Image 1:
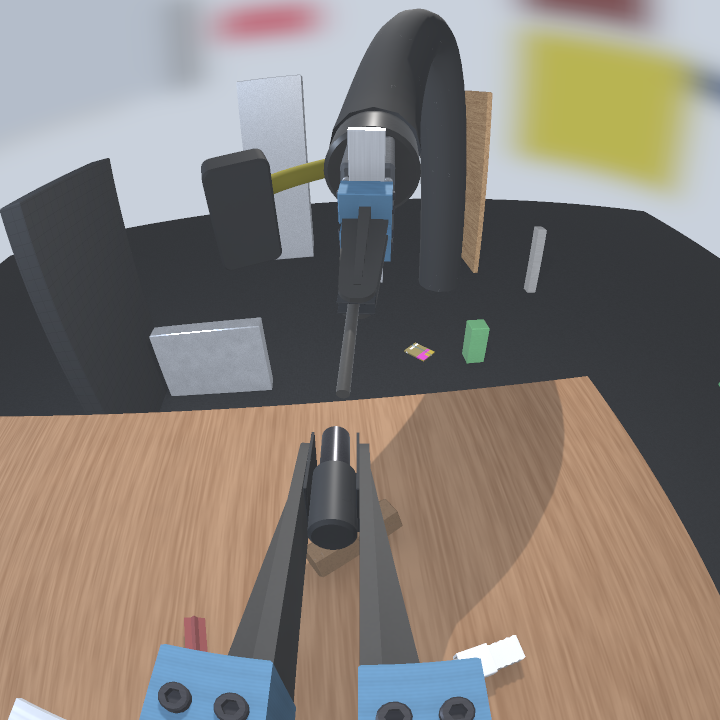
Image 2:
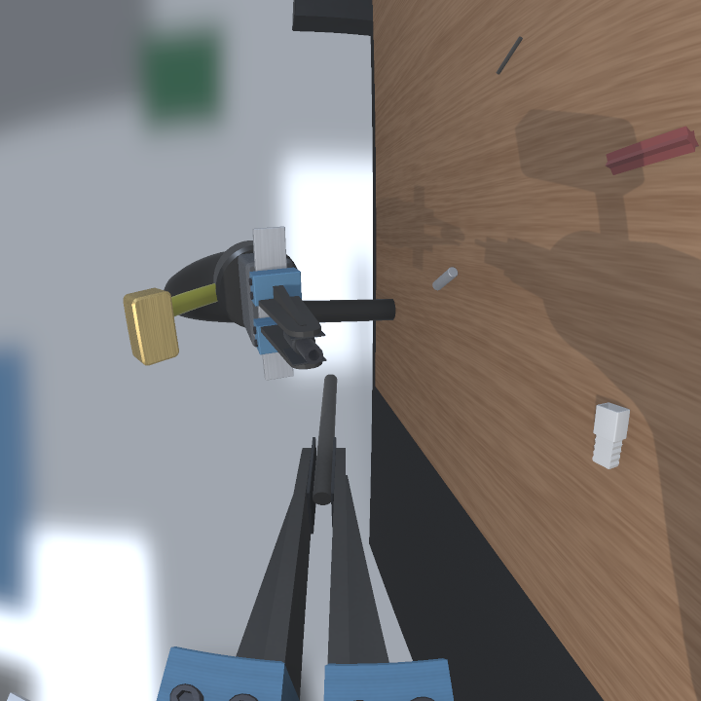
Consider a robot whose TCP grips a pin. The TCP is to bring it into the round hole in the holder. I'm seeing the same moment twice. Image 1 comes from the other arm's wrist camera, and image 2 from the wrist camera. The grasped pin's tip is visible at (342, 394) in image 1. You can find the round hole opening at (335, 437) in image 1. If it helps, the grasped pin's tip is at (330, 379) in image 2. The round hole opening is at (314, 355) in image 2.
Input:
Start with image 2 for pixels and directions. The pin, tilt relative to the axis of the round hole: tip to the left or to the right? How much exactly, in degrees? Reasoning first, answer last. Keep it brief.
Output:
Tip at (330, 379)
50 mm back along its center line: (323, 477)
If it were straight, that would be at (394, 453)
The difference has a component of 67.2 px to the left
At about 3.81 px/mm, that's 67.2 / 3.81 = 17.6 mm
Its rear end leans asin(17.6 / 50) = 21° that way, so its tip points to the right
So: Right, 21°

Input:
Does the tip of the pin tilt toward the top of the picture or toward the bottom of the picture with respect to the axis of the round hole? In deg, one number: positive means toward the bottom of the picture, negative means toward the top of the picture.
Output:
-6

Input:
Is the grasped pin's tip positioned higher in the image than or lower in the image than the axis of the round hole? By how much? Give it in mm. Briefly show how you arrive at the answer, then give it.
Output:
Tip at (330, 379), round hole at (314, 355)
Gap along the axis ≈ 21.9 mm
Pushed straight in, it lands at (313, 359)
Its miss has a component of 3.9 px toward the bottom of the picture
Scale that way ≈ 2.33 px/mm
Offset = 3.9 / 2.33 = 1.7 mm
So: Lower, 1.7 mm
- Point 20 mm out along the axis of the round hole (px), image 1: (337, 398)
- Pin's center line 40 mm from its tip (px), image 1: (352, 311)
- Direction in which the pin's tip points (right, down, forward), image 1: [-0.07, 0.73, -0.67]
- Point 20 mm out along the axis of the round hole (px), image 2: (329, 373)
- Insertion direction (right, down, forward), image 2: [-0.36, -0.30, 0.88]
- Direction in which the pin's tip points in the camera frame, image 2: [-0.01, -0.41, 0.91]
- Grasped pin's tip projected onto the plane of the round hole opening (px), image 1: (341, 436)
